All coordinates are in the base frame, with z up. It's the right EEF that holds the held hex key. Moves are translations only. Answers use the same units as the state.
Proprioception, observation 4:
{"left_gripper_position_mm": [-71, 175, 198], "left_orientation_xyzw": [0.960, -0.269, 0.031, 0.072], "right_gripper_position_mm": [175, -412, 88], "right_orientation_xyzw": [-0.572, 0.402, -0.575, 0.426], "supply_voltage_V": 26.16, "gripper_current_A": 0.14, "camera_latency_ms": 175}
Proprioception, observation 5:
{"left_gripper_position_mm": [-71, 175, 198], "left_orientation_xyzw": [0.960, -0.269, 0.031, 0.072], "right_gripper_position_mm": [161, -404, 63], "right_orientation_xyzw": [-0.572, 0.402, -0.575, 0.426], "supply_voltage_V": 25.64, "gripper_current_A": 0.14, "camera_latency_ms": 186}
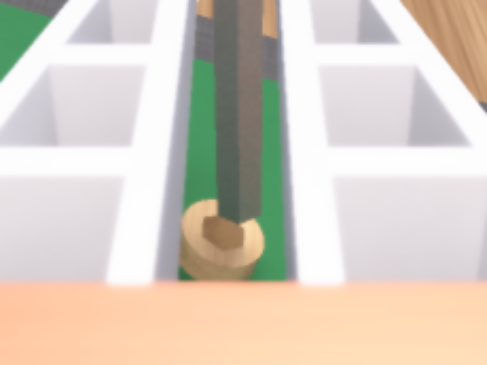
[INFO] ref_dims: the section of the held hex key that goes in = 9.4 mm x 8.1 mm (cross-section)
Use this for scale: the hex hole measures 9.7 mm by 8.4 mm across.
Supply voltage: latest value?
25.64 V
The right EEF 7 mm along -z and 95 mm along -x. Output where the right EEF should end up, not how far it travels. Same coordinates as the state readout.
[66, -404, 56]
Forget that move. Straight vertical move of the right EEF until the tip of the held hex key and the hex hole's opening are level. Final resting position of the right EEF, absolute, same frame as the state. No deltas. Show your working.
Now at [161, -404, 63]
Move by [0, 0, -10]
x: 161 + 0 = 161
y: -404 + 0 = -404
z: 63 - 10 = 53
So: [161, -404, 53]
